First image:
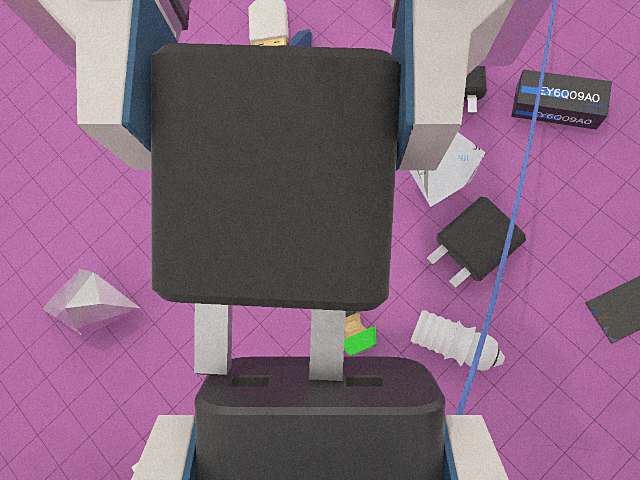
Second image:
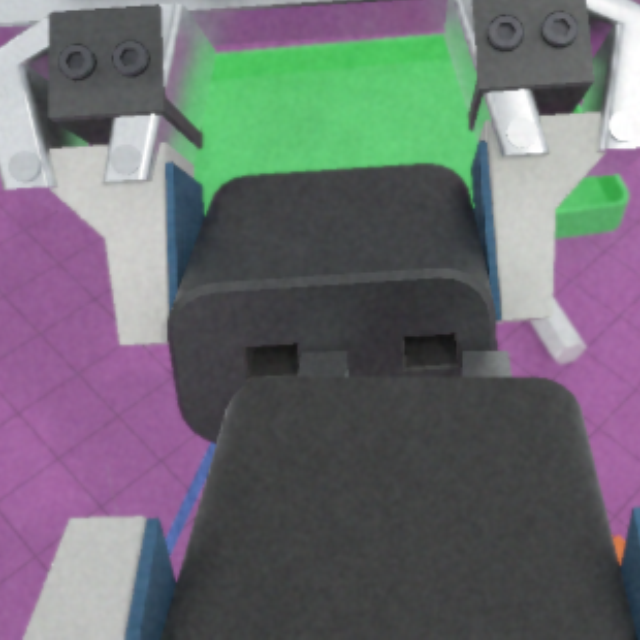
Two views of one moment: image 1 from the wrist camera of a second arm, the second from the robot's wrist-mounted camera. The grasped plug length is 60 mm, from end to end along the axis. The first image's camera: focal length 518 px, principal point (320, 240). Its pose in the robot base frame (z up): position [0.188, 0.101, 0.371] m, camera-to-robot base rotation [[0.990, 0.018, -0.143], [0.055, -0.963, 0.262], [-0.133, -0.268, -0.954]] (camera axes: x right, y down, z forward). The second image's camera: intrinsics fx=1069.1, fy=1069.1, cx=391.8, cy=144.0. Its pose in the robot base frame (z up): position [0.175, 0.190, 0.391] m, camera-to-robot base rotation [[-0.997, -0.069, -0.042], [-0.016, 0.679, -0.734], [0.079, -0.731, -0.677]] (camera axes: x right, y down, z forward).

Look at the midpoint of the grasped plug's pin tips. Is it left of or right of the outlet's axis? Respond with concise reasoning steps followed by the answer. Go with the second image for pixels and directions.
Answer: Tip at (405, 361), outlet at (351, 357)
Gap along the axis ≈ 0.7 mm
Pushed straight in, it lands at (404, 359)
Its miss has a component of 53.3 px right
Scale that way ≈ 7.2 px/mm
Offset = 53.3 / 7.2 = 7.4 mm
So: Right
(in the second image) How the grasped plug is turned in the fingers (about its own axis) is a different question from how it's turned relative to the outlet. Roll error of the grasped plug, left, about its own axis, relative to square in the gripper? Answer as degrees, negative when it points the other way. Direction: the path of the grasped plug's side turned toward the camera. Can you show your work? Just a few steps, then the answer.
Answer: Across its tip, its midline runs from (303, 362) to (507, 361)
Square in the fingers, that would run from (303, 362) to (507, 361)
So it's rolled about 0°
So: 0
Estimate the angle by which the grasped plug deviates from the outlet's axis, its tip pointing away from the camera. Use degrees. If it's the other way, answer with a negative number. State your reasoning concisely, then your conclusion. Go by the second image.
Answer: If it were straight, the grasped plug would be seen about 32° from end-on
It's seen about 32° from end-on
Its tail end leans 32 - 32 = 0°
So: 0
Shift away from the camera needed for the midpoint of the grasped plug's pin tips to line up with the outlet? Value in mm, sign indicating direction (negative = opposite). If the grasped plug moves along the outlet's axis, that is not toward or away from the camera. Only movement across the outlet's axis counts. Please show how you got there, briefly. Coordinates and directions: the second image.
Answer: The second image: tip at (405, 361), outlet at (351, 357)
The first image: tip at (269, 375), outlet at (307, 380)
Let g be the gap along the axis, d the offset away from the second image's camera, and s the offset to the right in the second image
s ≈ 7.4 mm
In the second image it looks 0.4 mm out along the axis: 0.52 g + 0.85 d - 0.04 s = 0.4
In the first image it looks 1.0 mm out along the axis: 0.93 g + 0.38 d + 0.03 s = 1.0
Solving: g = 0.7 mm, d = 0.4 mm
So: -0.4
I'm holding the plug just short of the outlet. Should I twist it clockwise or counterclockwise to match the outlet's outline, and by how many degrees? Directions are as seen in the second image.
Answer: Counterclockwise, 3 degrees.
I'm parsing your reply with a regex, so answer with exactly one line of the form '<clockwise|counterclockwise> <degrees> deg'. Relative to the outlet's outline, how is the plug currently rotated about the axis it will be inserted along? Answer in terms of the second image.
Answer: clockwise 3 deg
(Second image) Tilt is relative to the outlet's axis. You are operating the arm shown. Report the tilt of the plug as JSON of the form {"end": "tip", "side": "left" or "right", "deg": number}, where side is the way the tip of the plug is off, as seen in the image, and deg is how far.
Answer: {"end": "tip", "side": "right", "deg": 2}
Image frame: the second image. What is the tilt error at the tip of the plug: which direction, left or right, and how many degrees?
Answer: Right, 2°
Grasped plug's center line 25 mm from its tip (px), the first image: (272, 247)
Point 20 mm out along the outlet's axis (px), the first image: (306, 278)
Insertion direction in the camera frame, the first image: [0.00, 0.99, 0.12]
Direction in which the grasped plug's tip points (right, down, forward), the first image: [-0.04, 0.99, 0.12]
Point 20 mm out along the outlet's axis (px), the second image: (348, 445)
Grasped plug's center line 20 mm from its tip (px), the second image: (403, 451)
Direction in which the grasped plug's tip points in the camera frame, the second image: [0.02, -0.35, 0.94]
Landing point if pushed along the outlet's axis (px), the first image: (269, 378)
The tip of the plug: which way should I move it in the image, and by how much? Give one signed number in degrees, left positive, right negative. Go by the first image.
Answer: -2°
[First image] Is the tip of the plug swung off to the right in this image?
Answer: No.
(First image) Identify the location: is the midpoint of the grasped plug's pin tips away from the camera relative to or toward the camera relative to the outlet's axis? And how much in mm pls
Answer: 1.3 mm away
